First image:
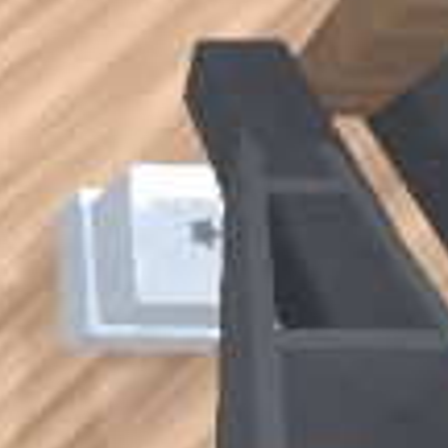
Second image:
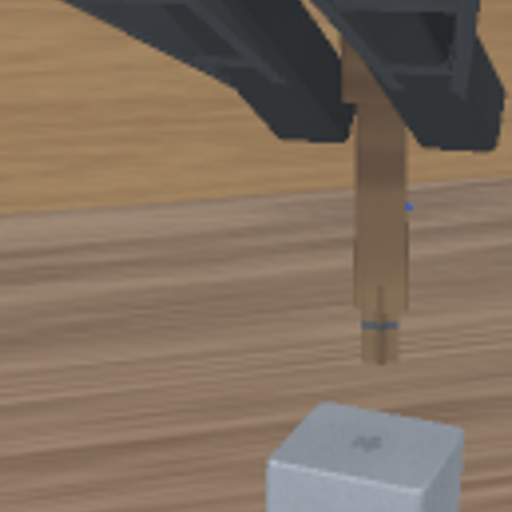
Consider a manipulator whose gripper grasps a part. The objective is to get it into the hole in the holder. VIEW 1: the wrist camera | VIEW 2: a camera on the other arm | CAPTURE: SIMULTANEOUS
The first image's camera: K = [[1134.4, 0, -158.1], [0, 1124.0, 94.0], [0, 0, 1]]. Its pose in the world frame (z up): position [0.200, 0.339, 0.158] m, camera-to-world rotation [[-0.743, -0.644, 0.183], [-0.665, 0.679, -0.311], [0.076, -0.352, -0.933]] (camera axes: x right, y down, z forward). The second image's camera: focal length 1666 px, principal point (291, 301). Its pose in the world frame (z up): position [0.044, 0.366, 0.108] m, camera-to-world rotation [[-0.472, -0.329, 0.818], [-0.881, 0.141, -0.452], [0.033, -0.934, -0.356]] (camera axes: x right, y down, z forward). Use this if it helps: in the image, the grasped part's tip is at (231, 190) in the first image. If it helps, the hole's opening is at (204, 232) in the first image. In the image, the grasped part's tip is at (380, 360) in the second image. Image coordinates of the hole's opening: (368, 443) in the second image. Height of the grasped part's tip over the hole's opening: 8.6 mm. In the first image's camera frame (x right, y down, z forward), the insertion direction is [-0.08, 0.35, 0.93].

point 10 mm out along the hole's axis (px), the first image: (238, 211)
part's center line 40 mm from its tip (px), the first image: (390, 28)
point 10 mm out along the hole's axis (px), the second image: (372, 357)
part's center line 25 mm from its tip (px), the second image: (381, 130)
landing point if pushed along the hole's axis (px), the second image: (376, 433)
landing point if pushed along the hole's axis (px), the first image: (202, 210)
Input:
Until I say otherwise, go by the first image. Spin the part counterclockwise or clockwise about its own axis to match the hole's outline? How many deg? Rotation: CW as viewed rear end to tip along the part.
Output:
Unclear from this view: somewhere between 26° clockwise and 4° counterclockwise. A closer look or another angle would help.
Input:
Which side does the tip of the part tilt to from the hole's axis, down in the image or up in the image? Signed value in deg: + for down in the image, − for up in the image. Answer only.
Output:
3
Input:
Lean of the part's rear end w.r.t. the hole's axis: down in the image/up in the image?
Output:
up
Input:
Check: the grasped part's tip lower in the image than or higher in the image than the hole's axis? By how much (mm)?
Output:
higher, 2.8 mm
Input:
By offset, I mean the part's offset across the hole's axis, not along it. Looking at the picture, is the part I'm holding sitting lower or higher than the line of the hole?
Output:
higher
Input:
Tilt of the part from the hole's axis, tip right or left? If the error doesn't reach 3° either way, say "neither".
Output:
right
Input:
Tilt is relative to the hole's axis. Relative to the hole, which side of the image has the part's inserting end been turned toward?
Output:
Right
